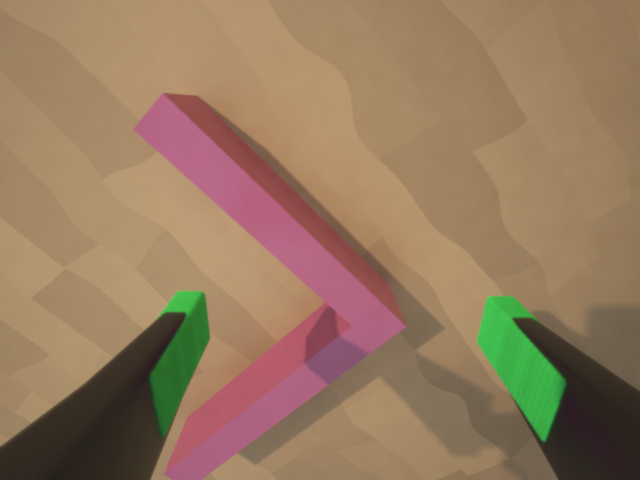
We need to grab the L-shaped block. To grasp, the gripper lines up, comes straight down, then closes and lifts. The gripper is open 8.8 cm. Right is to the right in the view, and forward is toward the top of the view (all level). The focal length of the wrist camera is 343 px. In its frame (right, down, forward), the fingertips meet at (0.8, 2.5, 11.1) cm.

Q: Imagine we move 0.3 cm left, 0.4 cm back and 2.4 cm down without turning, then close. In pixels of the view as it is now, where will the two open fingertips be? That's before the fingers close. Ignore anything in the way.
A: (221, 288) and (445, 292)

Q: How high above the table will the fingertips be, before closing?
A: 3.7 cm

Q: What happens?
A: The fingers miss it, and close on air.

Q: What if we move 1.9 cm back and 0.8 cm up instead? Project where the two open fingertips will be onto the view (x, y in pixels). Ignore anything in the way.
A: (208, 378) and (481, 382)

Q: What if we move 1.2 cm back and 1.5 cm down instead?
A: (224, 319) and (457, 322)

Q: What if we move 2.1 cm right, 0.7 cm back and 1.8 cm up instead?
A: (267, 372) and (578, 376)

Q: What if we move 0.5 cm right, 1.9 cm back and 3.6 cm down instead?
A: (250, 306) and (448, 309)

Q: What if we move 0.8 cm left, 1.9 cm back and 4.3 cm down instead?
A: (223, 296) and (414, 299)

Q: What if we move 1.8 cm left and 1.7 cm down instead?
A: (171, 289) and (411, 293)
